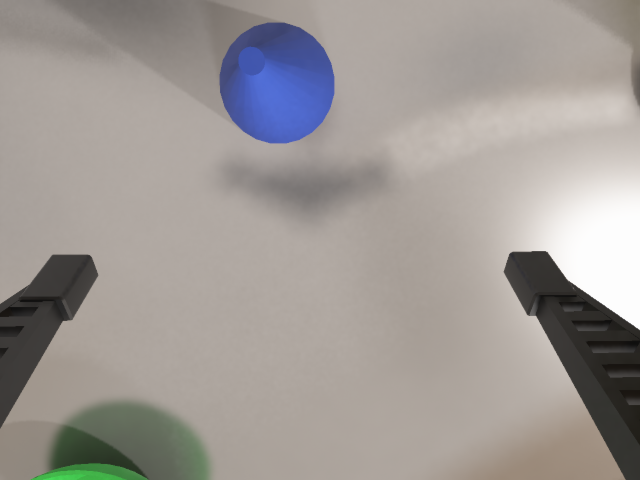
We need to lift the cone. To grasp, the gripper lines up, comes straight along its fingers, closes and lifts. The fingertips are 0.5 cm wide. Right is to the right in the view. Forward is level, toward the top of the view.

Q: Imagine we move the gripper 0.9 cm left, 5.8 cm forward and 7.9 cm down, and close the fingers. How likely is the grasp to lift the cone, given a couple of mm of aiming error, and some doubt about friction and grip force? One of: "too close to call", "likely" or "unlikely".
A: likely
